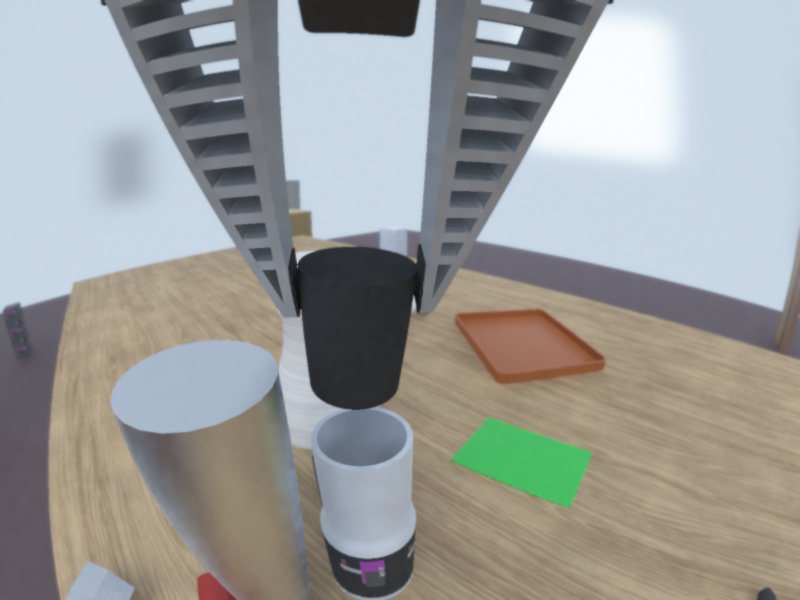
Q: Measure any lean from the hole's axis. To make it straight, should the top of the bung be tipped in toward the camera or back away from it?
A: It should be tipped 5 degrees back away from the camera.
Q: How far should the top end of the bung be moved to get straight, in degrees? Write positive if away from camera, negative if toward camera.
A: +5°
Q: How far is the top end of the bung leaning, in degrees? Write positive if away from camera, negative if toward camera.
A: -5°
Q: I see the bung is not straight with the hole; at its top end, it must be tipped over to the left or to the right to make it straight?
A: It must be tipped to the left.
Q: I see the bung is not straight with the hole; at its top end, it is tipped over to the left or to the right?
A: It is tipped to the right.
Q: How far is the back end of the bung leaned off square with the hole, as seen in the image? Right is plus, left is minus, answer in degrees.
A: 4°
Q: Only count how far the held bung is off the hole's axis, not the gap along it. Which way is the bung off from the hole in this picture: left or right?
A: left
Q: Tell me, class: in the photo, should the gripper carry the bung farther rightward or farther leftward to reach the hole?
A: It should carry it farther rightward.
